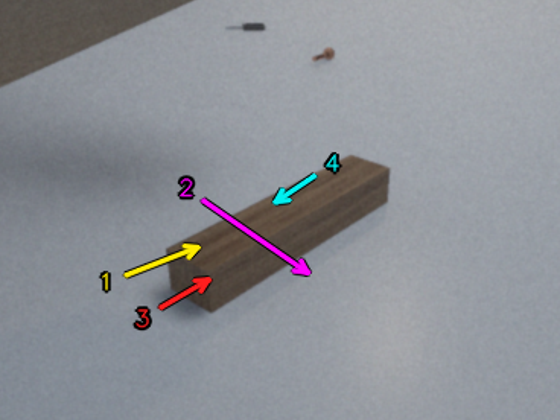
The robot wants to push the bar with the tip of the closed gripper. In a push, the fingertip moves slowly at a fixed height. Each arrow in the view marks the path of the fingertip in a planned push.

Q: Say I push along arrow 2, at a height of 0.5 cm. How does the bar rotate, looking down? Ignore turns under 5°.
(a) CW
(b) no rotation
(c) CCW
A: c
